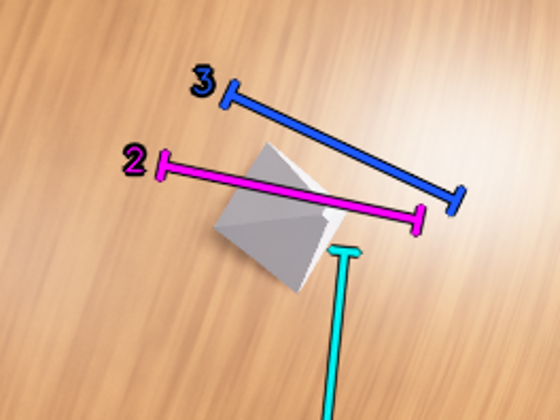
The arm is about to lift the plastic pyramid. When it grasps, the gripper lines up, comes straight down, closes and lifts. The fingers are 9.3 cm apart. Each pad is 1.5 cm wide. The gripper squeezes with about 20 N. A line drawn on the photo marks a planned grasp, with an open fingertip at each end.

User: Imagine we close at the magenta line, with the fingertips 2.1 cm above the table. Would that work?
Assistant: No.
